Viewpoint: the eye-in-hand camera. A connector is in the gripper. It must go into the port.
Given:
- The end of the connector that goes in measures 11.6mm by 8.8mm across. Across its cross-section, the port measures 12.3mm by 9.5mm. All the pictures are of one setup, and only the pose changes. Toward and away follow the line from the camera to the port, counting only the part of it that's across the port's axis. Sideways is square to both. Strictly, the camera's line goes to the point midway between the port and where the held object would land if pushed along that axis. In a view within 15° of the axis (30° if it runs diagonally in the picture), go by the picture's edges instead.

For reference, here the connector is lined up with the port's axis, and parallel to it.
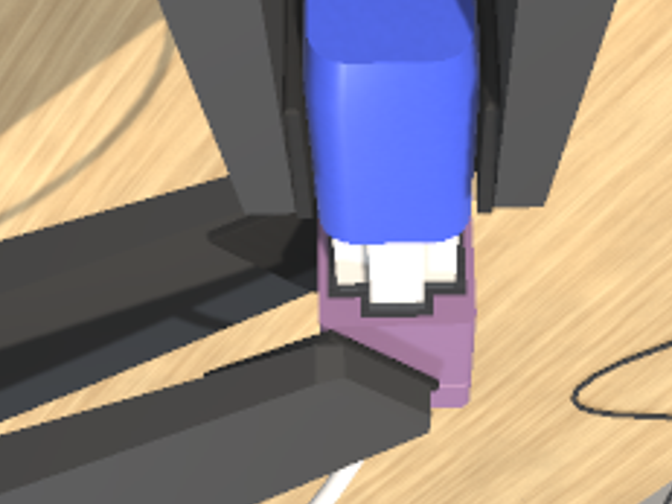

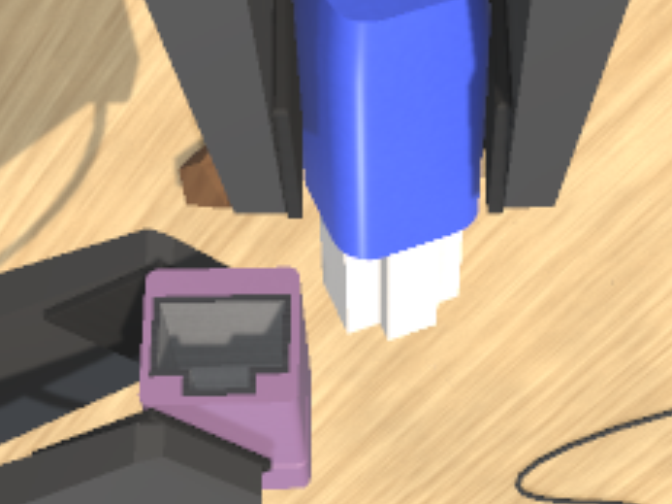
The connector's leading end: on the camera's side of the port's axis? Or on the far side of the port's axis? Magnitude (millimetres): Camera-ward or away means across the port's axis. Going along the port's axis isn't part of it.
Far side, 0.5 mm
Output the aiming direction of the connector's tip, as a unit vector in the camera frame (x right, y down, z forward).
[-0.01, 0.60, 0.80]

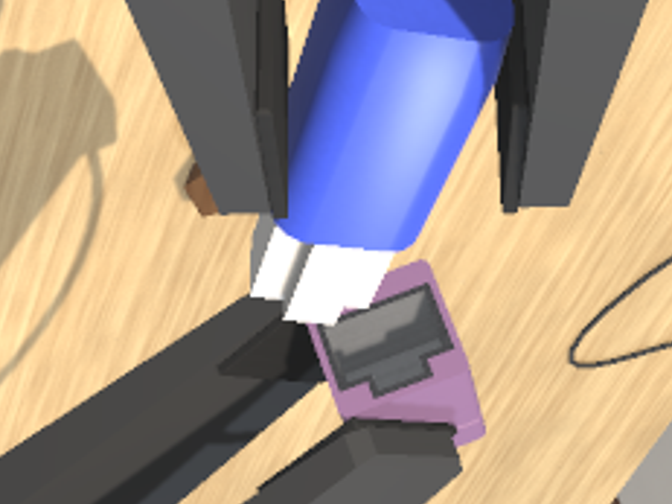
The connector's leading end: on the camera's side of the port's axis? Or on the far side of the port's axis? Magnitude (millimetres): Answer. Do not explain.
Camera's side, 2.2 mm
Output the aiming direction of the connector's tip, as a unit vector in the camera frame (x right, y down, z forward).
[-0.27, 0.53, 0.80]

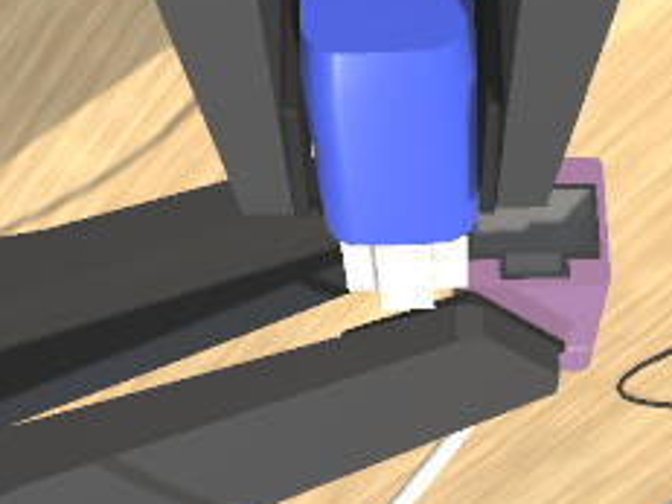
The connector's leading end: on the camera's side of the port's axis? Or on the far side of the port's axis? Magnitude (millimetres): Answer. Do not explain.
Camera's side, 8.0 mm
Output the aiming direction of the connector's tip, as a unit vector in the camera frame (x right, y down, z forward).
[0.04, 0.48, 0.88]

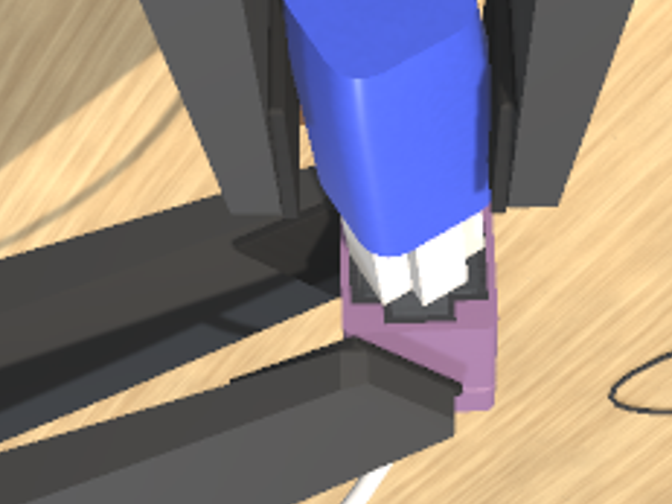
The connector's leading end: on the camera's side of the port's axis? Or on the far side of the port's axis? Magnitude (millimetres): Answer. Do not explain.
0.0 mm
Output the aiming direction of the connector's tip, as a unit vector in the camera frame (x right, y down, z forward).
[0.07, 0.44, 0.89]

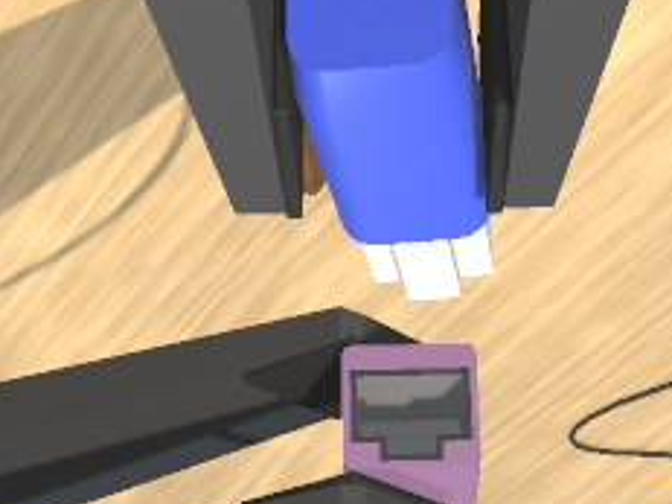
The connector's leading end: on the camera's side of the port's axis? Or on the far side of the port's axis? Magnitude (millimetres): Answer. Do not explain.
Far side, 5.3 mm
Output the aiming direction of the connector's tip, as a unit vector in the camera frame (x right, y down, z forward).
[0.12, 0.43, 0.89]

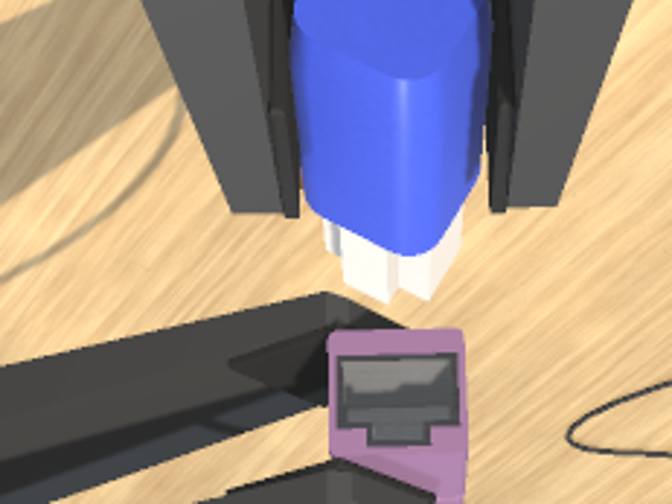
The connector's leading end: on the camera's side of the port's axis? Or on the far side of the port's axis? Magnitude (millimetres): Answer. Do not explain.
Far side, 4.8 mm
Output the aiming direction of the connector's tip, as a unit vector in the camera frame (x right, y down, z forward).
[-0.01, 0.43, 0.90]
